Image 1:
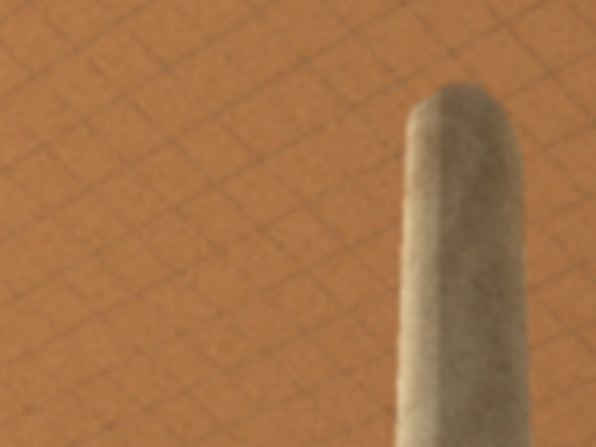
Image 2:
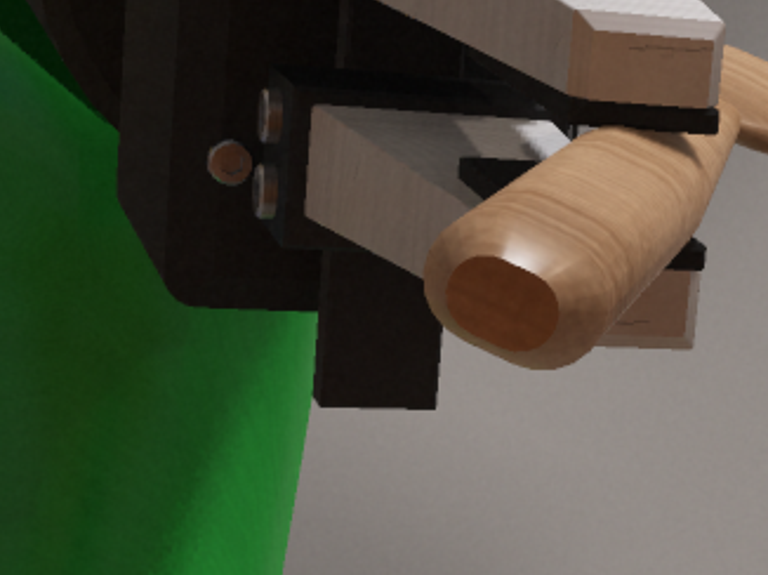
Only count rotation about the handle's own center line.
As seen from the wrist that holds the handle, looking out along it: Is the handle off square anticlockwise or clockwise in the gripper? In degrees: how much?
anticlockwise, 19°
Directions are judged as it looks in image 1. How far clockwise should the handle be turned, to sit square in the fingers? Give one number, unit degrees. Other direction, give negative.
+19
